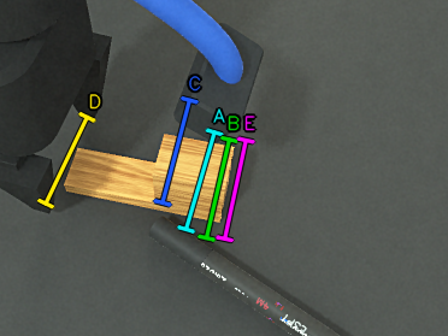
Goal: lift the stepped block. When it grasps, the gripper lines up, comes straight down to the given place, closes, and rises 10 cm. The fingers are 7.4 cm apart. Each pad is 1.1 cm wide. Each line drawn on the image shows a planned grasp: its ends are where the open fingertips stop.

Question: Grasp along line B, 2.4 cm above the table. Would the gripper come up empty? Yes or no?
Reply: No
